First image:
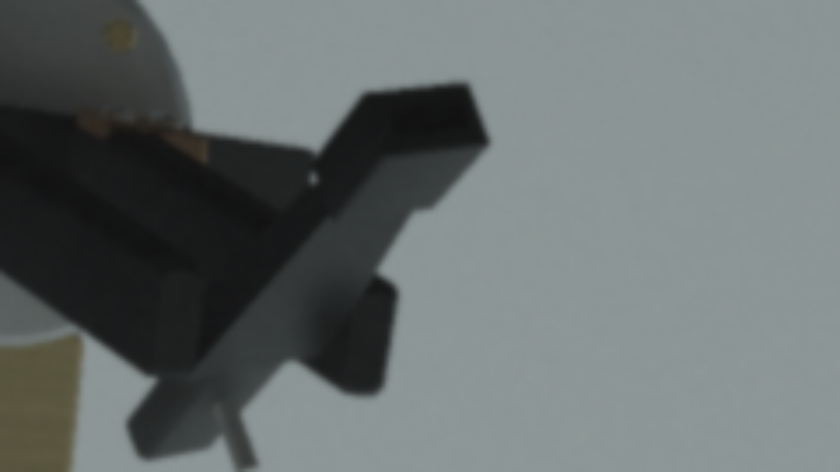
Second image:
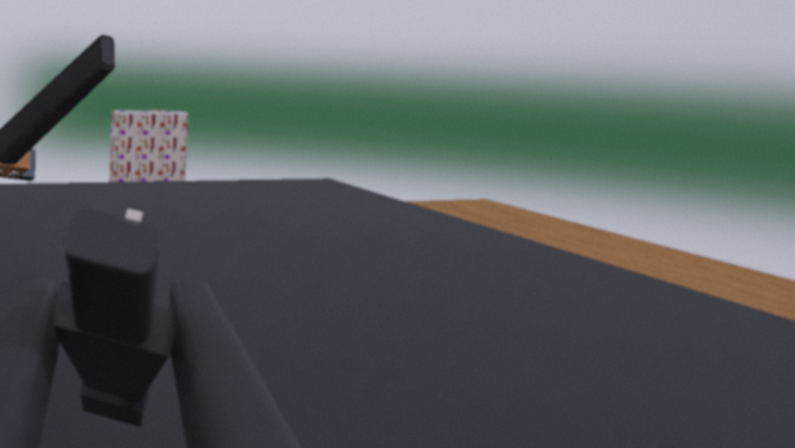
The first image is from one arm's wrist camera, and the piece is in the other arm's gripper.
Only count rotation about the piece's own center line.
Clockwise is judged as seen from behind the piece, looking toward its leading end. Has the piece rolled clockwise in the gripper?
Yes
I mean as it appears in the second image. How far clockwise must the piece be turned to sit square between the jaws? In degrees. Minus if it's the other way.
-15
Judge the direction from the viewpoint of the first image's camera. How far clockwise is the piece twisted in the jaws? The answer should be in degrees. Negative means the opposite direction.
-15
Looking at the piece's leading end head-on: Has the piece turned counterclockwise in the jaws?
Yes
